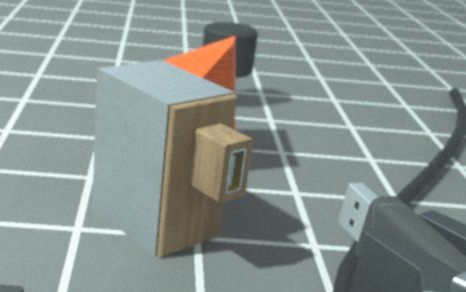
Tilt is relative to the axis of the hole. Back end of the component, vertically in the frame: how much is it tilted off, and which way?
12°, down
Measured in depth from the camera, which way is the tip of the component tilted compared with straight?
Away from the camera
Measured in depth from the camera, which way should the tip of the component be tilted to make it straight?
Toward the camera
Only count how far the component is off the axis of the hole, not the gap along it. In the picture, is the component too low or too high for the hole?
It's too high in the picture.
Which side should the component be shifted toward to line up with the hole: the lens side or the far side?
the lens side
